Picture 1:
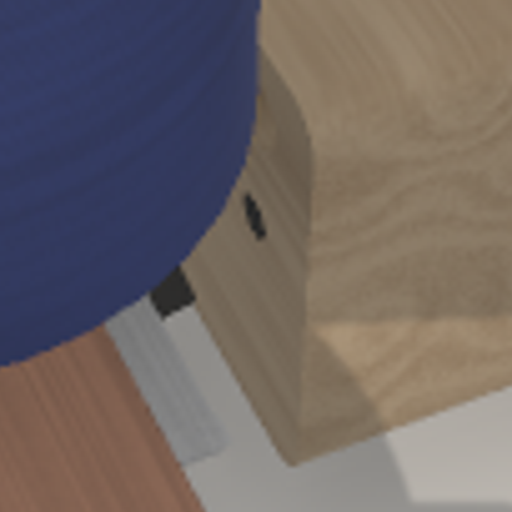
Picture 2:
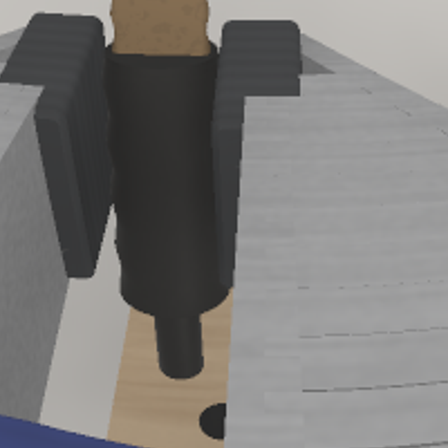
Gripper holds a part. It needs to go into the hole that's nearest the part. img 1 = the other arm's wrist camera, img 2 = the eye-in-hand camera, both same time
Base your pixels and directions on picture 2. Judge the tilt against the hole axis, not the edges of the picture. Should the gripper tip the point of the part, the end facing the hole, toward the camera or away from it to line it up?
Away from it

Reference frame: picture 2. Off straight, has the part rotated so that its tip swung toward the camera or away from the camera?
Toward the camera

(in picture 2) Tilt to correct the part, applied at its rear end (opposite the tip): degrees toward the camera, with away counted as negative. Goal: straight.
13°

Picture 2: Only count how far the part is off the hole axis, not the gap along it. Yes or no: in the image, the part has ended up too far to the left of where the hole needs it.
Yes

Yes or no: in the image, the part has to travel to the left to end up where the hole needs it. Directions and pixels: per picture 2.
No

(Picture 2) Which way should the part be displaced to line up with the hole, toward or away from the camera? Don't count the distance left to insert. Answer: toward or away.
toward

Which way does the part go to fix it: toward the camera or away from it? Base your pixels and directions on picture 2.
Toward the camera, 2.0 mm.
